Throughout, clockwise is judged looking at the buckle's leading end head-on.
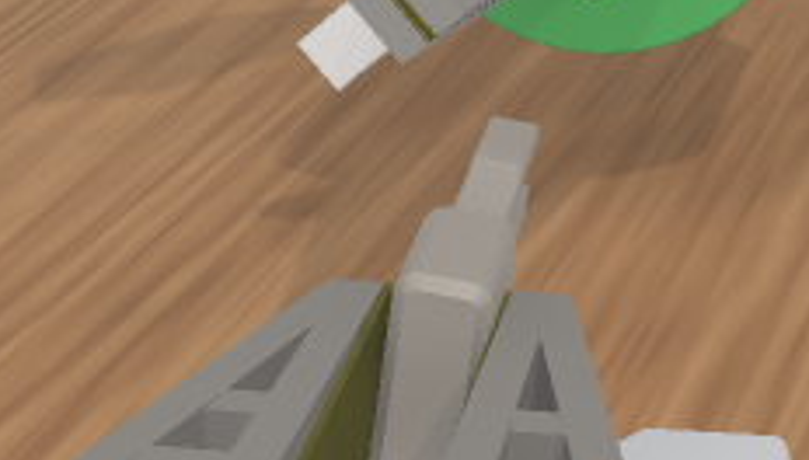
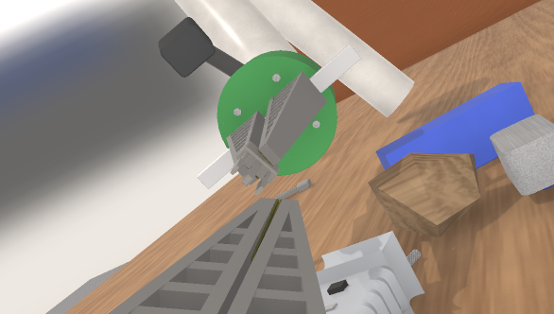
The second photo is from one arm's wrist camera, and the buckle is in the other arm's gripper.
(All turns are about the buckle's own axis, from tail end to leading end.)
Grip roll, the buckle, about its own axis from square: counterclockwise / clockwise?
counterclockwise
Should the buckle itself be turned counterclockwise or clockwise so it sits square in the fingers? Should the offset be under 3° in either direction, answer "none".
clockwise
